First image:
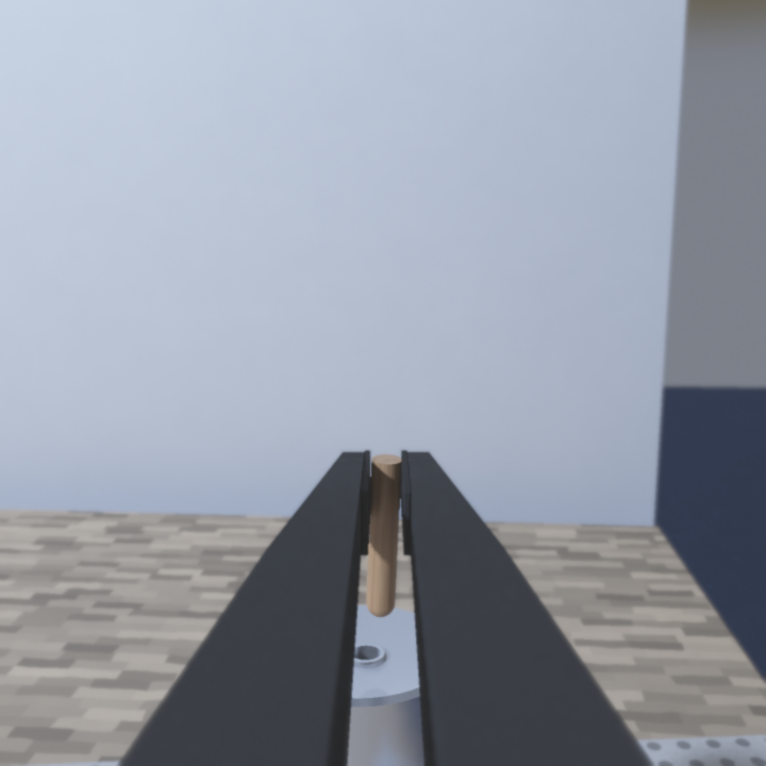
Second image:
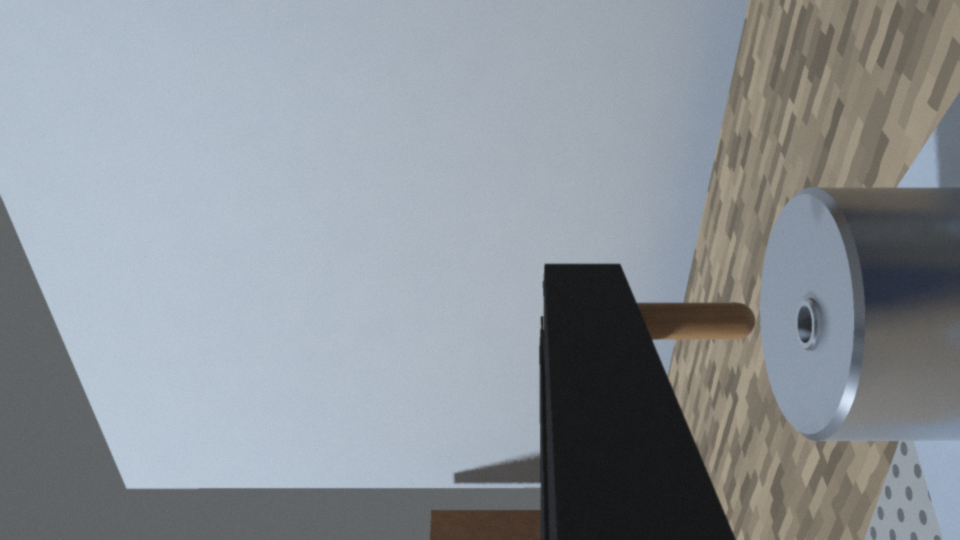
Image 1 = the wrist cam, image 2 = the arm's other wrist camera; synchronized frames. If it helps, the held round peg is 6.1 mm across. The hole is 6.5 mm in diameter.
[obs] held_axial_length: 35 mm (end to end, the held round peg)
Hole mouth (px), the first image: [365, 652]
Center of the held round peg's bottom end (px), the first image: [380, 615]
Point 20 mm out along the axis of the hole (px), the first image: [365, 565]
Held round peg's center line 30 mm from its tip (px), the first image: [385, 481]
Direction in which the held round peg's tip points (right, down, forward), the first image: [-0.04, 0.97, 0.24]
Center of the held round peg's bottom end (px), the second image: [753, 320]
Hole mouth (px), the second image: [804, 324]
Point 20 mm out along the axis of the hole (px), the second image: [688, 324]
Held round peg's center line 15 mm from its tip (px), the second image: [665, 321]
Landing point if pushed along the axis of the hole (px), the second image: [814, 320]
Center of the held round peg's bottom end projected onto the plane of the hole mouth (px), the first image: [380, 659]

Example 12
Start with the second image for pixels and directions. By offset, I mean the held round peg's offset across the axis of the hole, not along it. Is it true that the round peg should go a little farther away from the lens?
Yes

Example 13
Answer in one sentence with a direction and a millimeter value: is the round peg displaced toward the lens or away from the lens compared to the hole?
It is displaced 4.3 mm toward the lens.

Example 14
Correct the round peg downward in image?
Yes

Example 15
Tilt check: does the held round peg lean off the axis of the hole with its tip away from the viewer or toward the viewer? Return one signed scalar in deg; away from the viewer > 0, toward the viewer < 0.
4.0

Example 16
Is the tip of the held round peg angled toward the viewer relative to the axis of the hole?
No
